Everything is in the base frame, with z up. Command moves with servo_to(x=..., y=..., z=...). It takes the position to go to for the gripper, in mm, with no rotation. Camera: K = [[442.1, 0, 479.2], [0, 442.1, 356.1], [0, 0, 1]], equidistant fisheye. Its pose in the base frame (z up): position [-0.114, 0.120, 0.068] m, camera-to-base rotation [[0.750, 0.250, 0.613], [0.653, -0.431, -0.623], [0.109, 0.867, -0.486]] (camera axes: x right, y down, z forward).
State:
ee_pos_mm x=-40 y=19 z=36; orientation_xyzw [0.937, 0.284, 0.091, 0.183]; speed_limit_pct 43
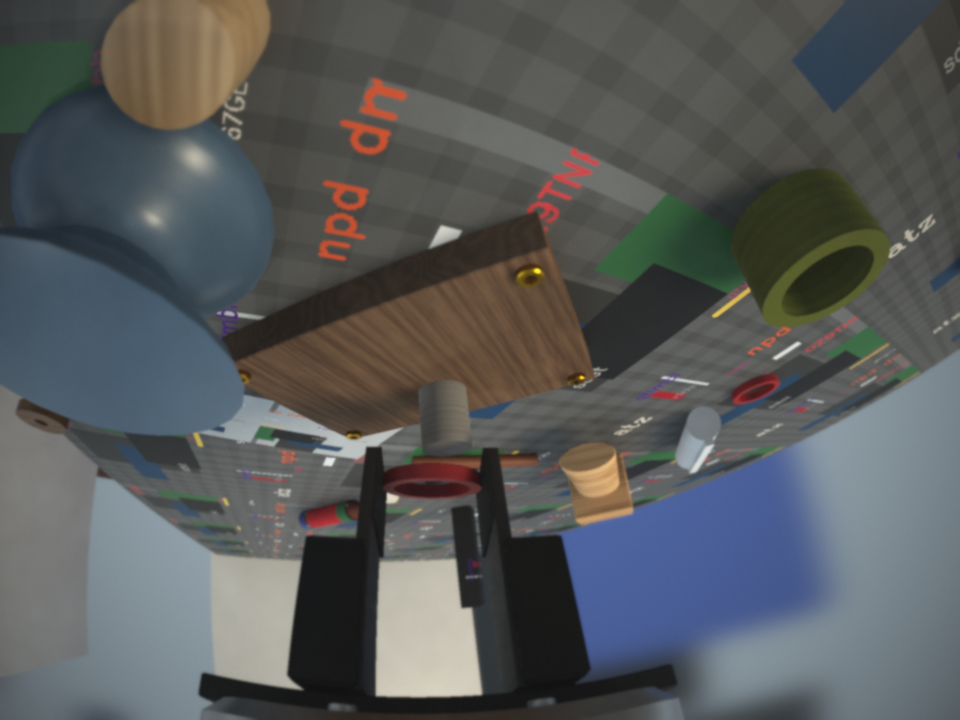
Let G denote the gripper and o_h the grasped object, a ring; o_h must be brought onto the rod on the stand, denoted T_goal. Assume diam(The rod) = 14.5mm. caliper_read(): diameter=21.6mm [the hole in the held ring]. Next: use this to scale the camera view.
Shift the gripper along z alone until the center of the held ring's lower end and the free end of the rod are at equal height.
servo_to(x=-40, y=19, z=29)
